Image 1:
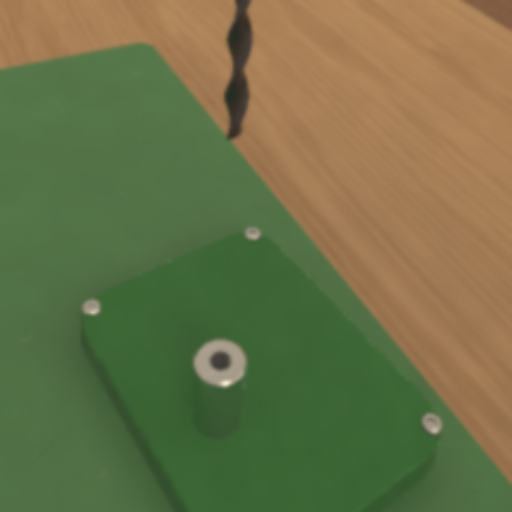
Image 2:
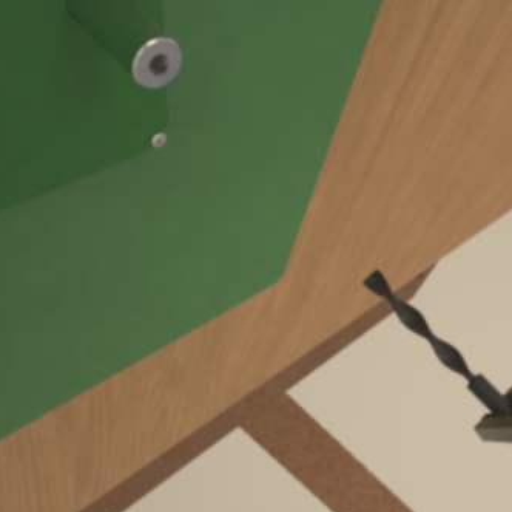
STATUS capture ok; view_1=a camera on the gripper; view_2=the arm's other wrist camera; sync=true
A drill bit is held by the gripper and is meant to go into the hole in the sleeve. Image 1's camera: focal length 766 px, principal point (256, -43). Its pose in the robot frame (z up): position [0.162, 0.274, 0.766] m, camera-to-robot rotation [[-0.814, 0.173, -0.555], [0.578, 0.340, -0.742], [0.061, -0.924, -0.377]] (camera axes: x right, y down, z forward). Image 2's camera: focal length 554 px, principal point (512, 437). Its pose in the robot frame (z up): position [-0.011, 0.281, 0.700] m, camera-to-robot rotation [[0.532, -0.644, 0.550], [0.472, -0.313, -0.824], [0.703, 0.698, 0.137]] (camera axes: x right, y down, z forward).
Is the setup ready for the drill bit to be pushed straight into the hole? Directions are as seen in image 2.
Yes. It's lined up and straight, so slide it straight in.
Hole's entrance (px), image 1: (220, 360)
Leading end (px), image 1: (234, 133)
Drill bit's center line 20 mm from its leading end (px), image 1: (238, 56)
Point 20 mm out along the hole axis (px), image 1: (224, 302)
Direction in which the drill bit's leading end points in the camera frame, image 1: [-0.06, 0.93, 0.38]
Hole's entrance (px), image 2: (159, 65)
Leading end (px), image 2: (369, 276)
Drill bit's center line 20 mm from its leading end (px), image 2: (424, 331)
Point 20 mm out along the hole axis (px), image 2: (221, 127)
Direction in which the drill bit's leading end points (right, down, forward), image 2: [-0.70, -0.70, -0.14]
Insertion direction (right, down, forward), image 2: [-0.70, -0.70, -0.14]
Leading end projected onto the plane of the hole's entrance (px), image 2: (159, 64)
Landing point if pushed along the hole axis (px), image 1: (220, 361)
